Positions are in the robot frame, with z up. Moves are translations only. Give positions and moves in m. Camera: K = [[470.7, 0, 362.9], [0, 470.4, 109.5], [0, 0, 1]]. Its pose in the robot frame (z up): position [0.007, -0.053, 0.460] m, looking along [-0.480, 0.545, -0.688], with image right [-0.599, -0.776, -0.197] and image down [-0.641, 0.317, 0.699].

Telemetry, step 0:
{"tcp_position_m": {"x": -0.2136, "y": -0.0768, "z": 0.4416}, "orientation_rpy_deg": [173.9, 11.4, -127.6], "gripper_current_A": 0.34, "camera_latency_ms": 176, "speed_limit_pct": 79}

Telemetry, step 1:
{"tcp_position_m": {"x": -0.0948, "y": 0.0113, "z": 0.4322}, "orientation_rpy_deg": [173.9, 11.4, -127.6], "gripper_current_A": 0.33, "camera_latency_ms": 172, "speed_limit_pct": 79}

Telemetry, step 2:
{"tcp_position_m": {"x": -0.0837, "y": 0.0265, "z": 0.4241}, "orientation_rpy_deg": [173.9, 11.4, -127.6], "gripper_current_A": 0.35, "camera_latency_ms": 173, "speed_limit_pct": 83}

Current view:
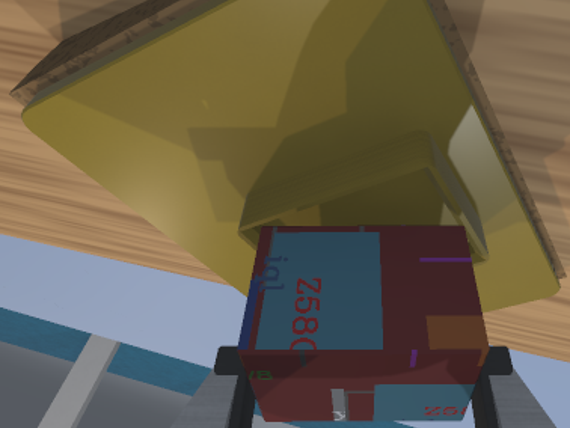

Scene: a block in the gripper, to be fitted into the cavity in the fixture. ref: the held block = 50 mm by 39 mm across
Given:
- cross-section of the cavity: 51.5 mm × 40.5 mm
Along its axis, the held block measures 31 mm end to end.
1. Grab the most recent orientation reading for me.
[173.9, 11.4, -127.6]

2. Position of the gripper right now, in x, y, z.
{"x": -0.0837, "y": 0.0265, "z": 0.4241}

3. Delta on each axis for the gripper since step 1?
{"x": 0.0111, "y": 0.0152, "z": -0.0081}

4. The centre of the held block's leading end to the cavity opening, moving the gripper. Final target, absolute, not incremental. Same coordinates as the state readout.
{"x": -0.0837, "y": 0.0266, "z": 0.4176}

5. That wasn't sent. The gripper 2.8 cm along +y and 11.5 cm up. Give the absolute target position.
{"x": -0.0837, "y": 0.0545, "z": 0.5391}
